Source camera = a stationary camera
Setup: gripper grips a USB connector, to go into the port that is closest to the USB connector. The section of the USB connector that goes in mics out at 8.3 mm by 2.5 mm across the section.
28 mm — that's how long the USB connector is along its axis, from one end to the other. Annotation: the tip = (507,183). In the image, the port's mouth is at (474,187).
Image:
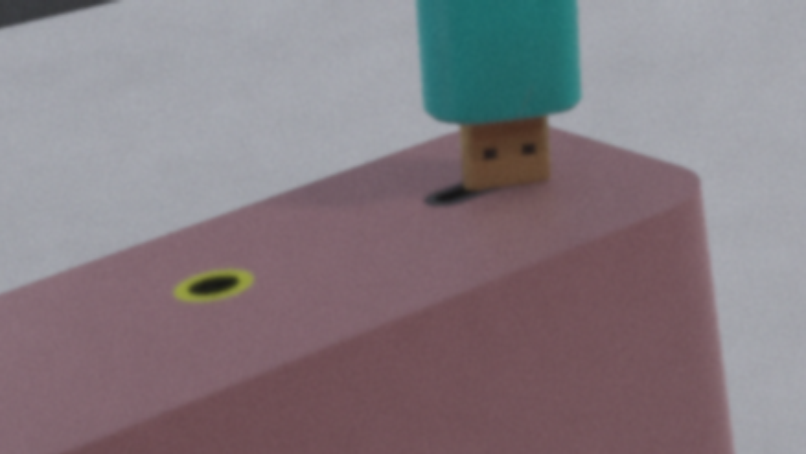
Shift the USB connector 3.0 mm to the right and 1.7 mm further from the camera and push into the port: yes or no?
No. That move goes the wrong way. Swing the USB connector's upper end 5.9° to the left, pivoting on its tip. Roll it 18.7° anticlockwise, as seen from its upper end. Shift the USB connector 3.0 mm to the left and 1.7 mm further from the camera. Then push it straight in.
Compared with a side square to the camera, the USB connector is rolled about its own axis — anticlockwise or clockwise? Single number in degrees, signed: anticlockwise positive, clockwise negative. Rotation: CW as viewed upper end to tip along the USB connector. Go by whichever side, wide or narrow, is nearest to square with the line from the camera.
15.7
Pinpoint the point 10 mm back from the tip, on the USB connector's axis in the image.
(501,76)
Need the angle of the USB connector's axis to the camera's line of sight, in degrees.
72.4
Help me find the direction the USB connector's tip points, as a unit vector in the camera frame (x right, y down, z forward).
[0.01, 0.90, 0.43]
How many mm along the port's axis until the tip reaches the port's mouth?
0.6 mm
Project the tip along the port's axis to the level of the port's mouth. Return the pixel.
(508,188)
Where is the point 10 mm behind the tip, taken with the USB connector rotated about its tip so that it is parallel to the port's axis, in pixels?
(490,78)
